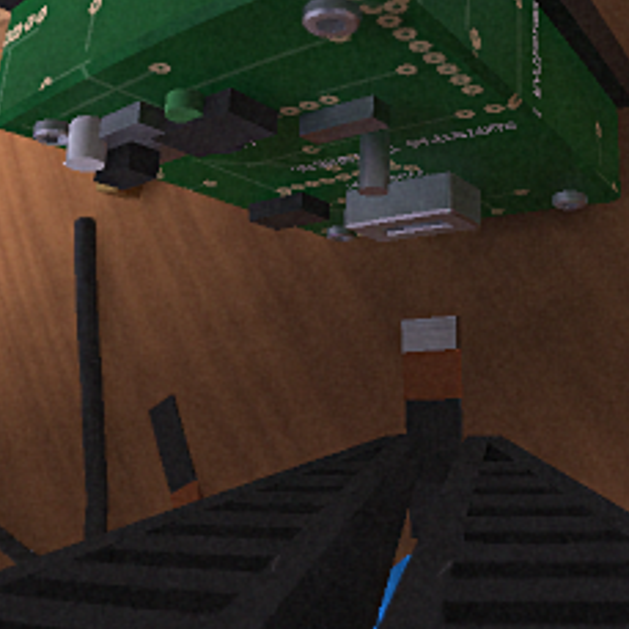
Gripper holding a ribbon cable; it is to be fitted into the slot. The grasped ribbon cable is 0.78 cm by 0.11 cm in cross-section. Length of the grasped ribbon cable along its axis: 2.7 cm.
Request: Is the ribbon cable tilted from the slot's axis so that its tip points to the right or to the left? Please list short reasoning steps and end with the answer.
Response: Tip at [430, 318]
20 mm back along its center line: [435, 480]
If it were straight, that would be at [430, 480]
The difference has a component of 5.3 px to the right
At about 8.1 px/mm, that's 5.3 / 8.1 = 0.7 mm
Its rear end leans asin(0.7 / 20) = 2° that way, so its tip points to the left
Answer: Left
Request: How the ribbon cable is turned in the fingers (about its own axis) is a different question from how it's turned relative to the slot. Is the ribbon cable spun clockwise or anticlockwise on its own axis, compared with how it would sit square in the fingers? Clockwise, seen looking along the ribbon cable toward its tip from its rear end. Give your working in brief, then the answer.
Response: Across its tip, its midline runs from [403, 321] to [457, 316]
Square in the fingers, that would run from [399, 319] to [461, 317]
So it's rolled about 24° anticlockwise
Answer: Anticlockwise
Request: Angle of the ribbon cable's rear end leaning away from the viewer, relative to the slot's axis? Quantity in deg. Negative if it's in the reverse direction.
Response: 3
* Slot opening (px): [412, 228]
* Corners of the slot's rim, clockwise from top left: [377, 230], [439, 221], [448, 225], [387, 234]
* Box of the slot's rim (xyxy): [377, 221, 448, 234]
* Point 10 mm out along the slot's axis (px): [411, 304]
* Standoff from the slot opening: 12.0 mm
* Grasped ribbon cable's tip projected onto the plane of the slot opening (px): [431, 224]
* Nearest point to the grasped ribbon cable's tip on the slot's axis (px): [411, 320]
